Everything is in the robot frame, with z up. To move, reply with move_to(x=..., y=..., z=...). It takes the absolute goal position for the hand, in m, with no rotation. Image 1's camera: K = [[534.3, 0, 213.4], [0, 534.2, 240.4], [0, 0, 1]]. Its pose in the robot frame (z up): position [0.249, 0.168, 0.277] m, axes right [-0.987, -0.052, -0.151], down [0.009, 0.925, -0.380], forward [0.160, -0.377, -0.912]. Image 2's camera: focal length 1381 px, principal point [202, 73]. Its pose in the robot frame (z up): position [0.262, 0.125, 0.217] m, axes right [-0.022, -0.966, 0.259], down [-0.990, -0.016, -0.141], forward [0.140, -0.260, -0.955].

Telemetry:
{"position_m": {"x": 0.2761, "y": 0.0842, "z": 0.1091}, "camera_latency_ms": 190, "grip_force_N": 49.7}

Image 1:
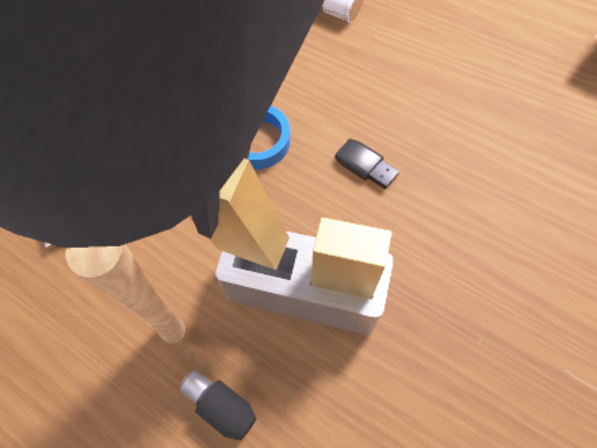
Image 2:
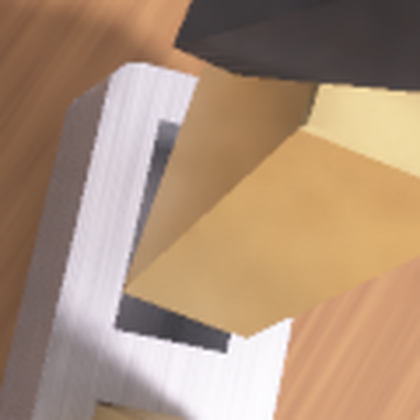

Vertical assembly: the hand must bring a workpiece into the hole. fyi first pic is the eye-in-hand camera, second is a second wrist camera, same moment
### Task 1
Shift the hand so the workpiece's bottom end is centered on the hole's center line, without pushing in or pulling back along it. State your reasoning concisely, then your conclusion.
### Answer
Now at {"x": 0.2761, "y": 0.0842, "z": 0.1091}
Move by {"x": -0.0031, "y": -0.0034, "z": 0.0000}
x: 0.2761 - 0.0031 = 0.2730
y: 0.0842 - 0.0034 = 0.0808
z: 0.1091 + 0.0000 = 0.1091
Answer: move_to(x=0.2730, y=0.0808, z=0.1091)
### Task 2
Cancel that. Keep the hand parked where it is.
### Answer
move_to(x=0.2761, y=0.0842, z=0.1091)
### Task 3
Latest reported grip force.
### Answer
49.7 N
